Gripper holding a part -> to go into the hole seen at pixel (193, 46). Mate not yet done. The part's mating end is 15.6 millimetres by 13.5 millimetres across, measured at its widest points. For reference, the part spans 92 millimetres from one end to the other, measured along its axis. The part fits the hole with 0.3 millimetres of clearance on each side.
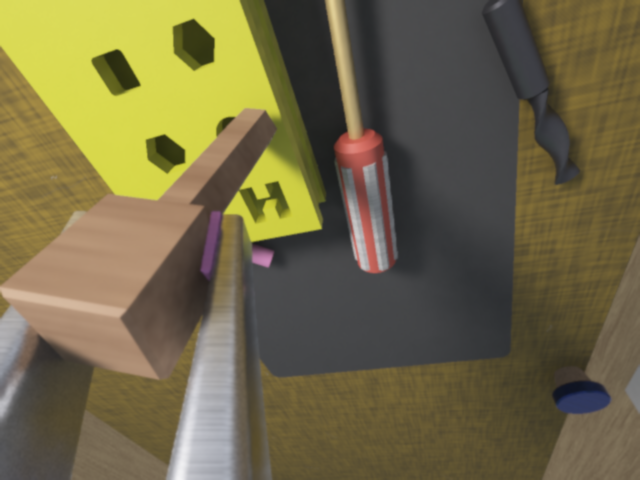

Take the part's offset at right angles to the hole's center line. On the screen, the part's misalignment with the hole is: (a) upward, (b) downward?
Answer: (b) downward

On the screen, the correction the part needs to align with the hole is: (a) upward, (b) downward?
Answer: (a) upward

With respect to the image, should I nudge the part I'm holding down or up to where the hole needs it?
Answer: up

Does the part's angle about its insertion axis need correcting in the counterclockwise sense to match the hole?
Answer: Yes.

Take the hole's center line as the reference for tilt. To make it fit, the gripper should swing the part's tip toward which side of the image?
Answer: Left

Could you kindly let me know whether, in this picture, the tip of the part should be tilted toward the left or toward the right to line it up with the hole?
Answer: The tip should be tilted toward the left.

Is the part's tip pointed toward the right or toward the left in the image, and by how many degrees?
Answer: Toward the right, 5°

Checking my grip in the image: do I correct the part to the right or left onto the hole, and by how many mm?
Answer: Left, 20.1 mm

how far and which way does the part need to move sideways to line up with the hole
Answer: 20.1 mm left

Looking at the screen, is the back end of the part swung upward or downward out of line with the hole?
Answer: downward
